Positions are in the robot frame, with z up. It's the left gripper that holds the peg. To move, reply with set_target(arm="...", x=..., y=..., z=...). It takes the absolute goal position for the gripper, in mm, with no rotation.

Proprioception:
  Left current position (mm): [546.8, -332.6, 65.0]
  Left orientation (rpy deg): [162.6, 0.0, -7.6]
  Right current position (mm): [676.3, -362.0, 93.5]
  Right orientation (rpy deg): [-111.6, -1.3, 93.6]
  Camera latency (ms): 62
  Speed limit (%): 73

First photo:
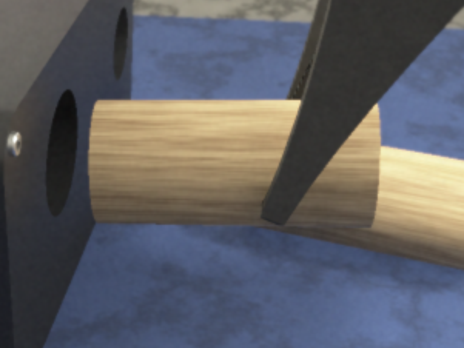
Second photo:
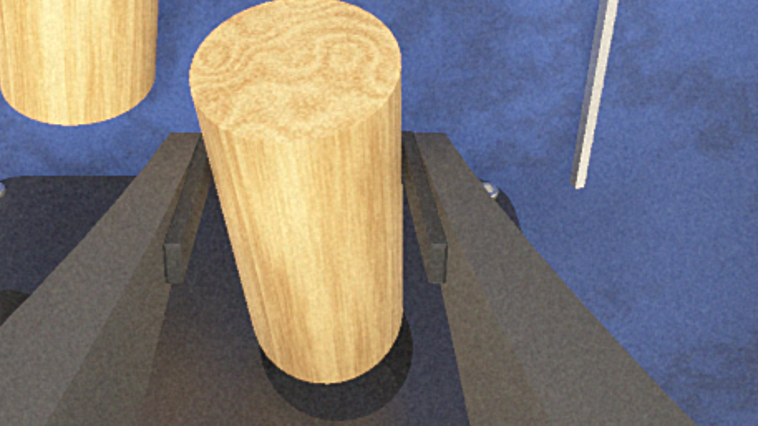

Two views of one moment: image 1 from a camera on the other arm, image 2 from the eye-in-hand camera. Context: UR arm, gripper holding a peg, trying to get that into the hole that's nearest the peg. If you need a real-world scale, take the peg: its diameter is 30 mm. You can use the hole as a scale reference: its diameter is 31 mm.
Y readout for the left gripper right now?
-332.6 mm
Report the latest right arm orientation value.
[-111.6, -1.3, 93.6]
